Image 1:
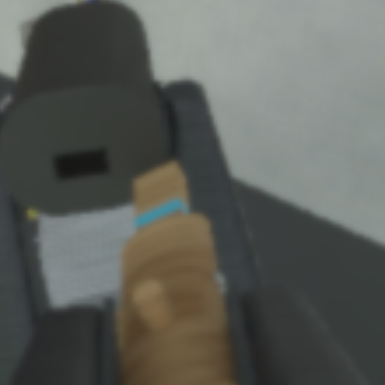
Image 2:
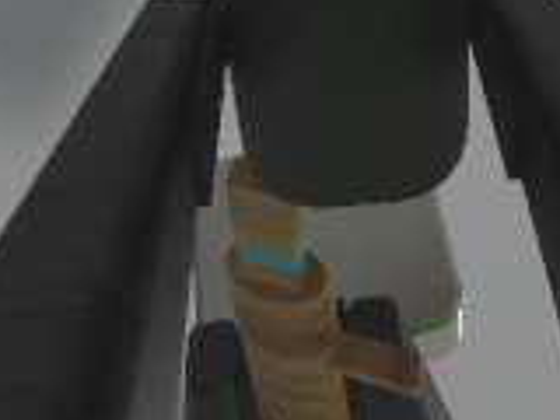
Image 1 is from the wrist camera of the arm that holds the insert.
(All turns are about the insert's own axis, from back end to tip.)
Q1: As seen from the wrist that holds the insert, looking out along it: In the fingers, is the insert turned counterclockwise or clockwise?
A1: Counterclockwise
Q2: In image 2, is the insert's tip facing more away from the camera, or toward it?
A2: Toward
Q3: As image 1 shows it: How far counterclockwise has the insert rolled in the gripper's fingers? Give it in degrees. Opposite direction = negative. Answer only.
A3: +21
